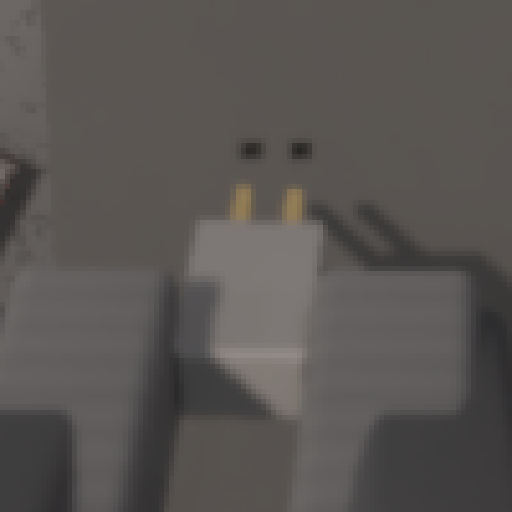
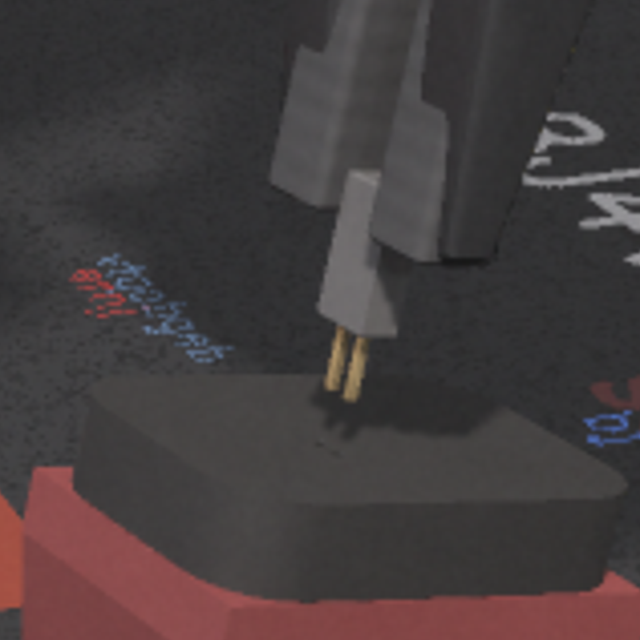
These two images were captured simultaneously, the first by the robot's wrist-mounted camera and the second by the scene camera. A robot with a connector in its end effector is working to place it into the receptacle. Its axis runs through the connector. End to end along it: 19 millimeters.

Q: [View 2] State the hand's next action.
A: It's lined up and straight, so slide it straight in.
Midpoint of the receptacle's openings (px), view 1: (276, 153)
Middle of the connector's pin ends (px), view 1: (269, 195)
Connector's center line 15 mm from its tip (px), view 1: (248, 344)
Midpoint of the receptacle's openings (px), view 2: (328, 448)
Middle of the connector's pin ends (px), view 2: (340, 394)
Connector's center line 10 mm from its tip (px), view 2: (365, 281)
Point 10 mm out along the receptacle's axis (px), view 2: (353, 337)
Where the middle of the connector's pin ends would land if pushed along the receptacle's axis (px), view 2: (328, 448)
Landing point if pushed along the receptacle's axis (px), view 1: (276, 151)

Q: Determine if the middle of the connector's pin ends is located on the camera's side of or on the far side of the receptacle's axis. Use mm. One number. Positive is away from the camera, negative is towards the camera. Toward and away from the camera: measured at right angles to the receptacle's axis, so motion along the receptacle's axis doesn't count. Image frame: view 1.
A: 0

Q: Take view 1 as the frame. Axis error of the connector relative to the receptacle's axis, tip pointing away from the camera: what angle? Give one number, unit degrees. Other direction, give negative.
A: 0

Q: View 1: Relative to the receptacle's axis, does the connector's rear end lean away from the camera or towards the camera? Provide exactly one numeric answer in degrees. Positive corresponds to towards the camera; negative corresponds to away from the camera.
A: 0
